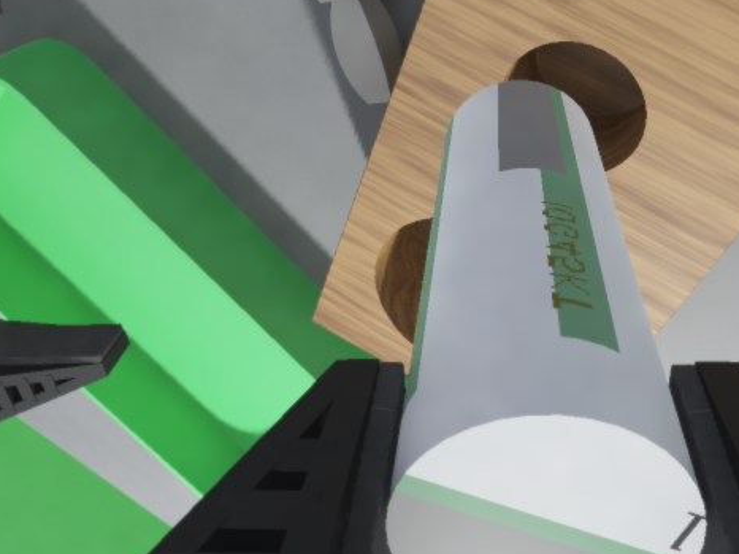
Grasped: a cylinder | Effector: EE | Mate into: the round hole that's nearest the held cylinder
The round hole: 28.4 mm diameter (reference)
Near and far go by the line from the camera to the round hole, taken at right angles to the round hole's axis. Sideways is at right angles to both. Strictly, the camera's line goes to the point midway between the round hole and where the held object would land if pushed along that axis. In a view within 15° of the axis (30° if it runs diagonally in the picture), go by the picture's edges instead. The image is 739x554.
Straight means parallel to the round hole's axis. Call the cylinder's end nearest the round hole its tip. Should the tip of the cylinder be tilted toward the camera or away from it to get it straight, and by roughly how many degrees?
Toward the camera, 12°
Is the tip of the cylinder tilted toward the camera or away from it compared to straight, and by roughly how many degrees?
Away from the camera, 12°
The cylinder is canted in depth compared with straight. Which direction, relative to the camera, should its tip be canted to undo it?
Toward the camera
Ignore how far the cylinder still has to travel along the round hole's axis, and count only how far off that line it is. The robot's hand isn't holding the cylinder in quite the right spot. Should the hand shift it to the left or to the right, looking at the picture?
It should shift it to the right.
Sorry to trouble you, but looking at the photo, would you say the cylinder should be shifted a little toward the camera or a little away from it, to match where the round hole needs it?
toward
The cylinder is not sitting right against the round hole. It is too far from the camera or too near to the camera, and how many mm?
Too far from the camera, by 2.0 mm.
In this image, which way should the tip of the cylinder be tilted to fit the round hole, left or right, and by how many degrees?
Right, 14 degrees
